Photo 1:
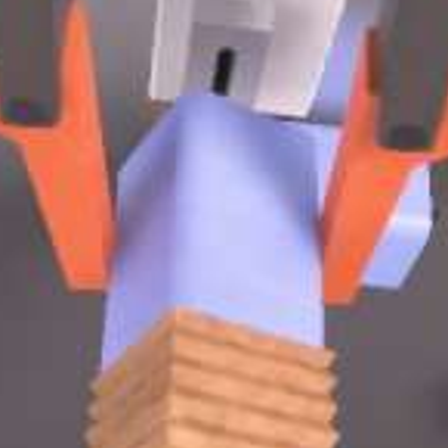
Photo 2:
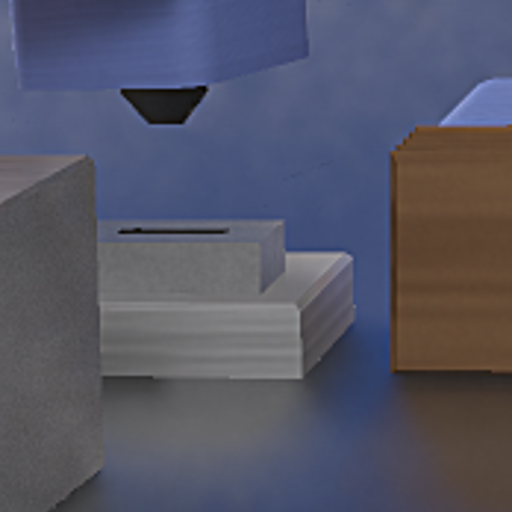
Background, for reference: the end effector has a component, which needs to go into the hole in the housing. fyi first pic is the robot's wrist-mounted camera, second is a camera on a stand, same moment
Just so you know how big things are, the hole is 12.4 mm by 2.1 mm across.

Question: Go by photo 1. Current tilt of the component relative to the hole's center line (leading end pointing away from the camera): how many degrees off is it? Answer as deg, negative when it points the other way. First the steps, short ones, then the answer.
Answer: If it were straight, the component would be seen about 54° from end-on
It's seen about 50° from end-on
Its back end leans 54 - 50 = 4° nearer to the camera, so its leading end points further from the camera
=> 4

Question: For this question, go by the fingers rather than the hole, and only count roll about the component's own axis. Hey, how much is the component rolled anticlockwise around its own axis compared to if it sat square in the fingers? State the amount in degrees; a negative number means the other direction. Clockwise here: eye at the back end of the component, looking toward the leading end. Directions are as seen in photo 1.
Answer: -27

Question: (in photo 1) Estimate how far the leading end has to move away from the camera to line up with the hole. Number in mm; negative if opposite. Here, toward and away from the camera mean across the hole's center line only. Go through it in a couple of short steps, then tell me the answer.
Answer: Photo 1: leading end at [217, 132], hole at [223, 73]
Photo 2: leading end at [166, 123], hole at [173, 231]
Let g be the gap along the axis, d the offset away from photo 1's camera, and s the offset to the right in photo 1
s ≈ -0.5 mm
In photo 1 it looks 9.4 mm out along the axis: 0.77 g + 0.64 d = 9.4
In photo 2 it looks -0.5 mm across the axis (right is positive): 0.99 d + 0.16 s = -0.5
Solving: g = 12.6 mm, d = -0.4 mm
=> 0.4

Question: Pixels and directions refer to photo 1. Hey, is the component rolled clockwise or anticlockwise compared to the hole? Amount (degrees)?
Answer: 22 degrees clockwise

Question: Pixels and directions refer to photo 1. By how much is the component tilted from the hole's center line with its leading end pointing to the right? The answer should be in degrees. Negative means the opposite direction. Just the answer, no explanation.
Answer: -1
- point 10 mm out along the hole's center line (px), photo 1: [221, 121]
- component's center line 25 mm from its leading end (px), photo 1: [213, 261]
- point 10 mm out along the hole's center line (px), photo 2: [171, 145]
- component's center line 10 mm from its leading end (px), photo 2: [159, 36]
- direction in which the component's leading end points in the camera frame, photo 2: [0.12, 0.95, 0.30]
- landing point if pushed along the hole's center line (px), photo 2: [169, 232]
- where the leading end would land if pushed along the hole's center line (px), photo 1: [220, 71]
